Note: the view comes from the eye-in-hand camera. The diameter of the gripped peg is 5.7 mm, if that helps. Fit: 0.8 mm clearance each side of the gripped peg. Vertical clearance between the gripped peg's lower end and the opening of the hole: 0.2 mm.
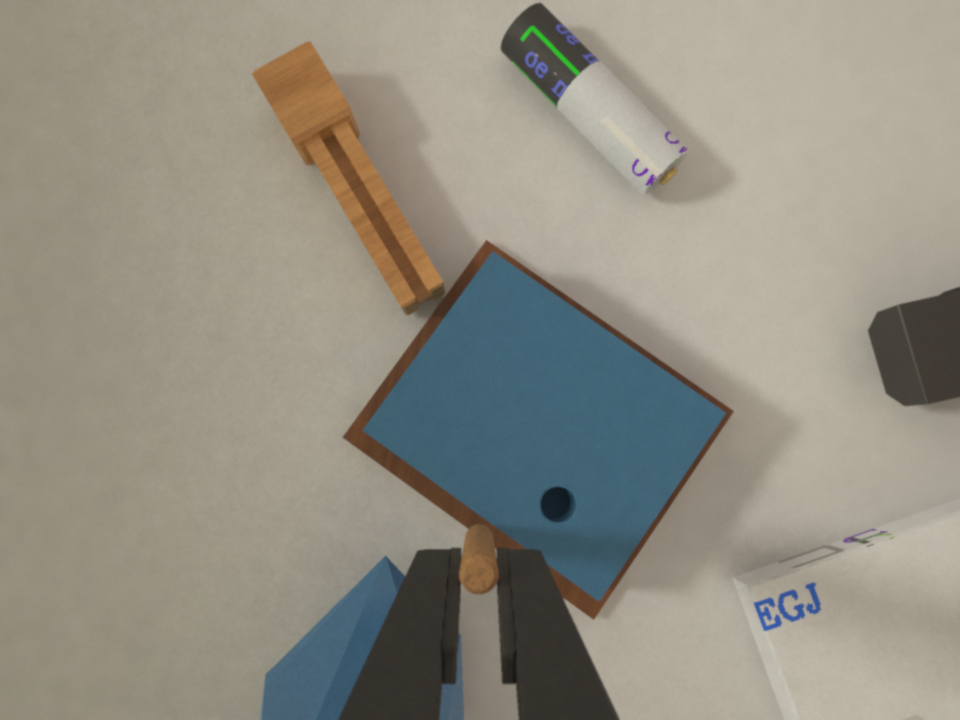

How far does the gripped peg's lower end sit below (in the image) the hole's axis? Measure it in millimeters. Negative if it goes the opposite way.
6.8

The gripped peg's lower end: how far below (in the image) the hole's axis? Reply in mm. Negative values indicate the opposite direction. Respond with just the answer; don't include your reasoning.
6.8

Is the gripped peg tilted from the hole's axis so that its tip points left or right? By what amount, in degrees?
left, 0.1°

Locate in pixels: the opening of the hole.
(558, 504)

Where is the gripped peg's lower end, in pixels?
(478, 538)

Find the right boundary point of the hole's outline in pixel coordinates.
(576, 504)

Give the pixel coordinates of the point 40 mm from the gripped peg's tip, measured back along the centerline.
(478, 568)

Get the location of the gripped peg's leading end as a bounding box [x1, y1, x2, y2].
[468, 527, 489, 548]

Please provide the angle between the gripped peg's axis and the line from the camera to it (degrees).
6.5°

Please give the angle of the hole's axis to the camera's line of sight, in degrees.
7.2°

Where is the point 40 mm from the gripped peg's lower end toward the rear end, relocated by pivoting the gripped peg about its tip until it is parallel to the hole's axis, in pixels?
(478, 569)

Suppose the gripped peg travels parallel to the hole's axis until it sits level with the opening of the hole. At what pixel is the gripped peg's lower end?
(478, 538)

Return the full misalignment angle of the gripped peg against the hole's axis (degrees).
0.1°
